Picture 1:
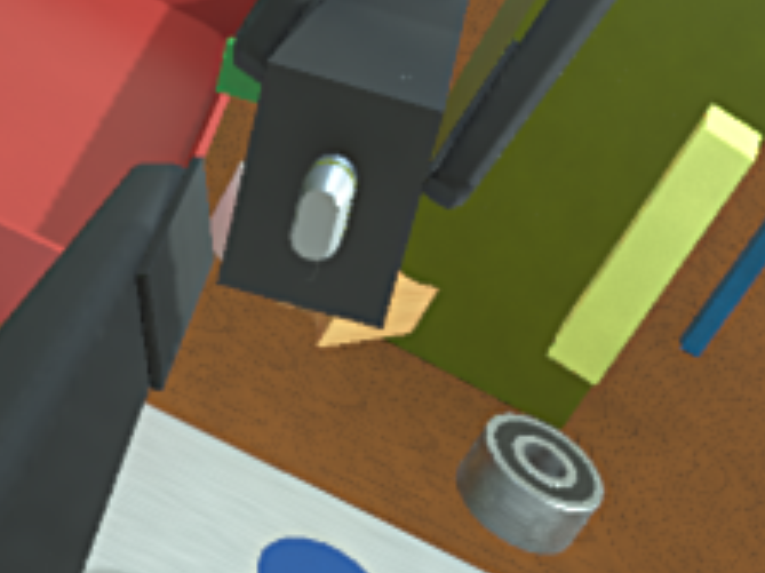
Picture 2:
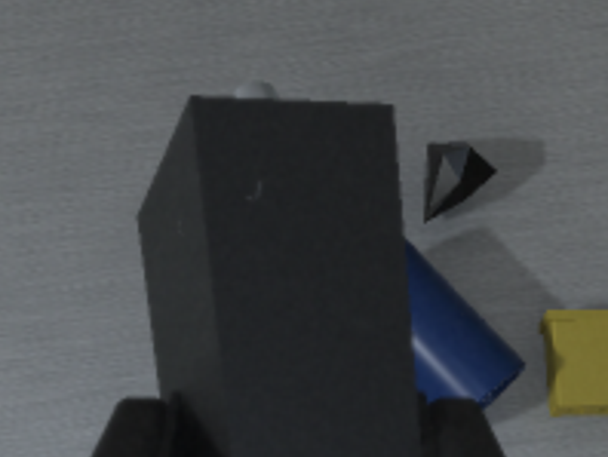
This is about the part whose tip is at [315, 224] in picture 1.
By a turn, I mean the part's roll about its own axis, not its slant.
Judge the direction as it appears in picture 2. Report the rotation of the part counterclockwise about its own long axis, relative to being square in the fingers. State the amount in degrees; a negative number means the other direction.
-16.5

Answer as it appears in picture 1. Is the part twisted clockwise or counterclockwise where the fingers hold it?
counterclockwise

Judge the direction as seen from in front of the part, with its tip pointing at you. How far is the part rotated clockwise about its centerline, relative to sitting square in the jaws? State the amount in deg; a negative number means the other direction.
-16.5

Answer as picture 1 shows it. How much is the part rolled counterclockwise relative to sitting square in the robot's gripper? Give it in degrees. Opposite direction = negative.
16.5
